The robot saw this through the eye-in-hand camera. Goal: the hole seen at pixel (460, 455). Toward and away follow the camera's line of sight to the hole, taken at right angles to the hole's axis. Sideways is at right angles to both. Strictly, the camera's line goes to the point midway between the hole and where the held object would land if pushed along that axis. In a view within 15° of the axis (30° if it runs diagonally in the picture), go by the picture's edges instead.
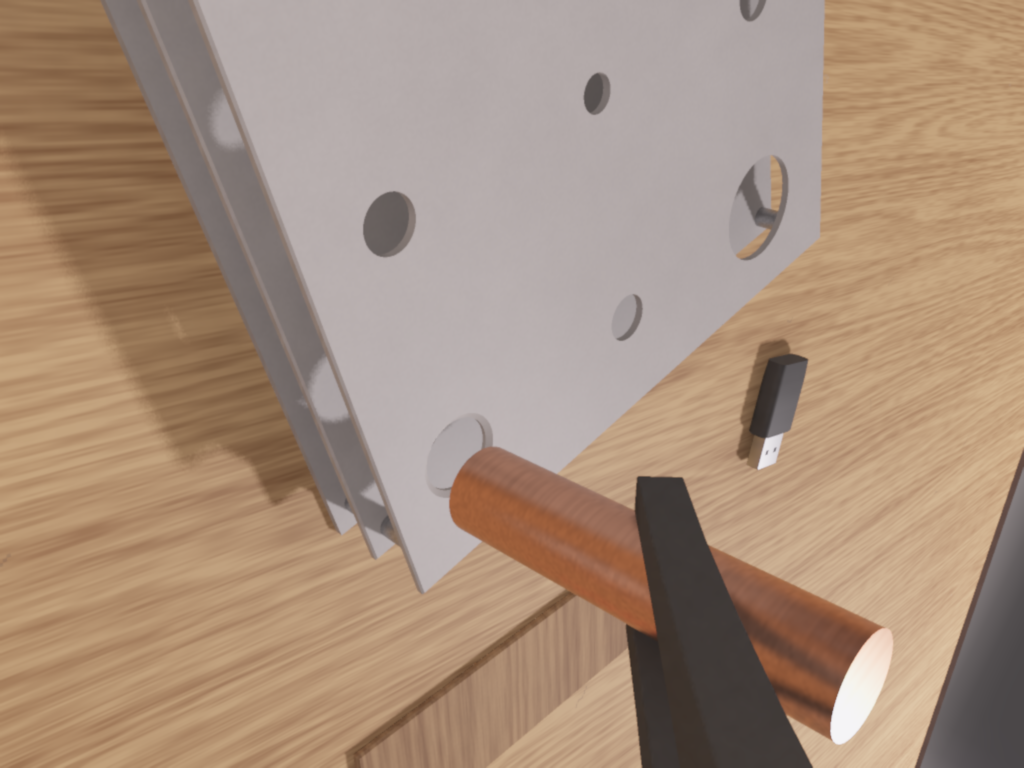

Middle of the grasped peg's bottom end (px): (483, 489)
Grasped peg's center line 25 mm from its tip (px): (611, 555)
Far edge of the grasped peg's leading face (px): (507, 502)
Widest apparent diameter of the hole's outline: 79 px
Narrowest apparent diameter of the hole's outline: 50 px
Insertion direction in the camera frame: [-0.70, -0.34, 0.62]
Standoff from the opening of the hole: 21.0 mm
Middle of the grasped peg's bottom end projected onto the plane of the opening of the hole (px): (394, 437)
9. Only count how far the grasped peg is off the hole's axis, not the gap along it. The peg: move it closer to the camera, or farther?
Farther
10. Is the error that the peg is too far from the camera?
No
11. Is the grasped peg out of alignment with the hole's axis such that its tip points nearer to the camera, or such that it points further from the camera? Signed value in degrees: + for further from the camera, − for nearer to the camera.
2.4
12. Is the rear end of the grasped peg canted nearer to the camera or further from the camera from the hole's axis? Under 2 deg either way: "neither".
Nearer
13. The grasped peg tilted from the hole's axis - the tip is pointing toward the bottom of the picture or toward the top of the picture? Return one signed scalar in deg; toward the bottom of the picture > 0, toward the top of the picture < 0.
2.5
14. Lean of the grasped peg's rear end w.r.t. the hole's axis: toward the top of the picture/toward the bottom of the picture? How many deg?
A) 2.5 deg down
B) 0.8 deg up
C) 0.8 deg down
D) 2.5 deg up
D
